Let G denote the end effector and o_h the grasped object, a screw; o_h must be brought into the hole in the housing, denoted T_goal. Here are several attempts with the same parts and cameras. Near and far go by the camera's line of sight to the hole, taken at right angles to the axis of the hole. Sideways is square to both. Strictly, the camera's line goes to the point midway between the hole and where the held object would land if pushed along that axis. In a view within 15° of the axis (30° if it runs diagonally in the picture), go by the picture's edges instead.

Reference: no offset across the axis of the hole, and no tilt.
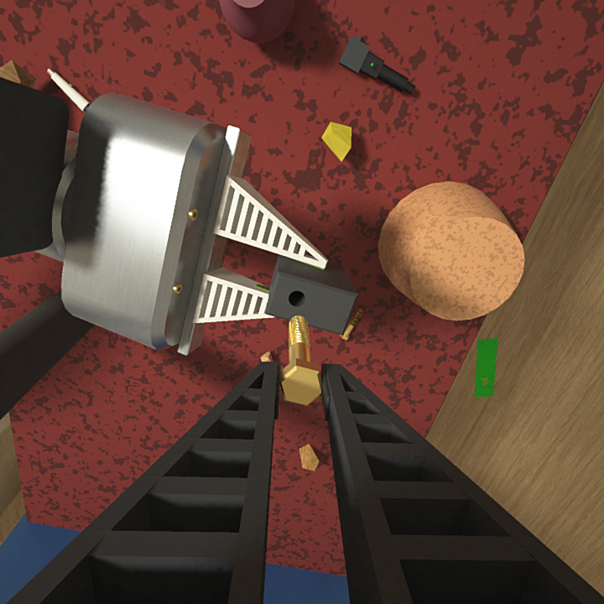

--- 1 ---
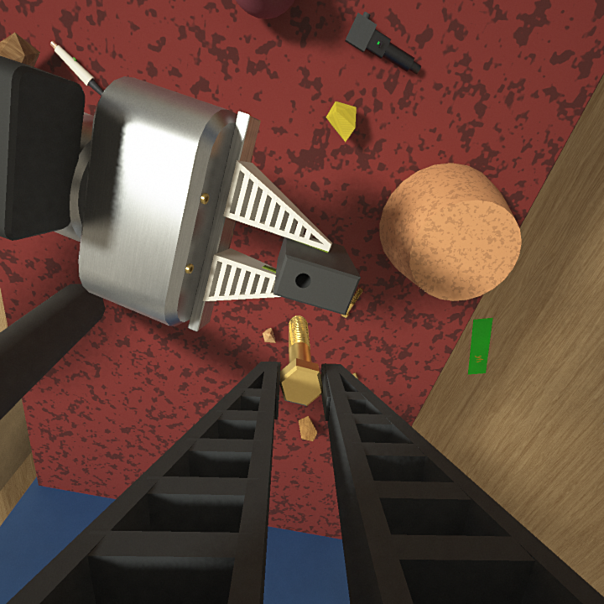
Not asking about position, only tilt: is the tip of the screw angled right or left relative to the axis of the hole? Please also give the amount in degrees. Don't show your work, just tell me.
0 degrees
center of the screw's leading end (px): (298, 323)

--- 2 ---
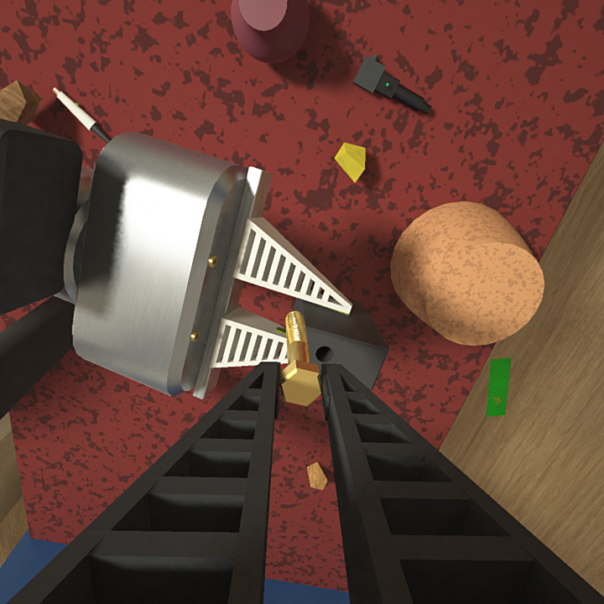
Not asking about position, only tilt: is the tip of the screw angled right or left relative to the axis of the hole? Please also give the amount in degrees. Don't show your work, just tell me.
left, 1 degree
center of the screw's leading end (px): (294, 319)

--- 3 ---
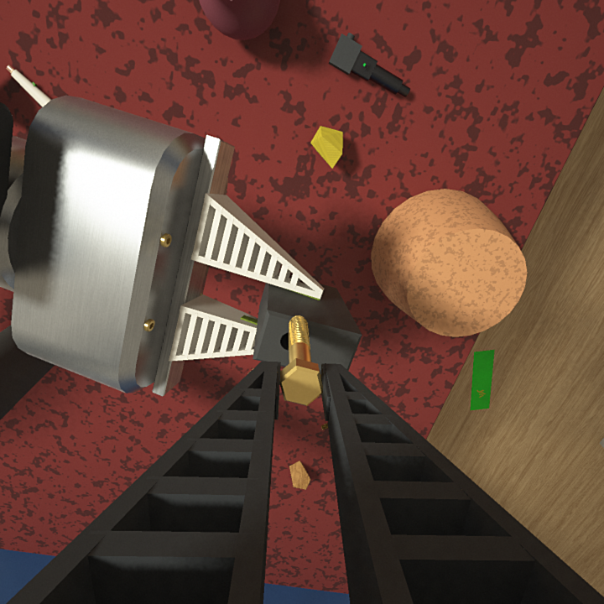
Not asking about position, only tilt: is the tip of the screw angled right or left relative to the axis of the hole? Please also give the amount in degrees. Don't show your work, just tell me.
right, 2 degrees
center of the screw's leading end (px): (298, 323)

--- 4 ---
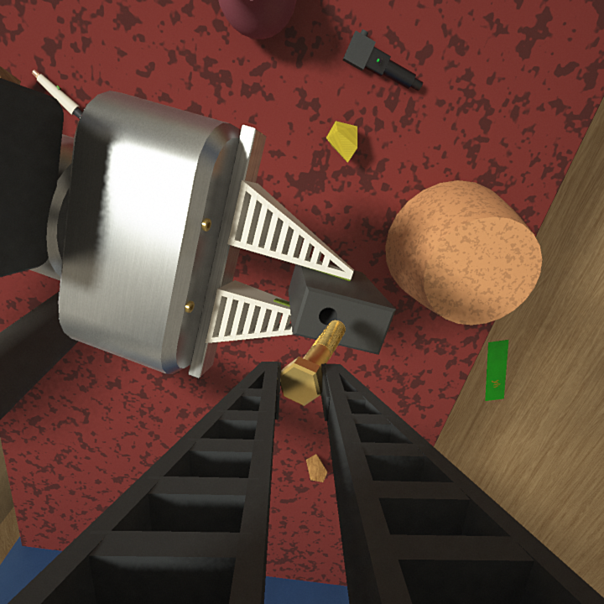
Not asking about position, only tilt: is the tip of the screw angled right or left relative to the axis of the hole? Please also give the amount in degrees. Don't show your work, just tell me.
right, 20 degrees
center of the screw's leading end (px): (336, 328)
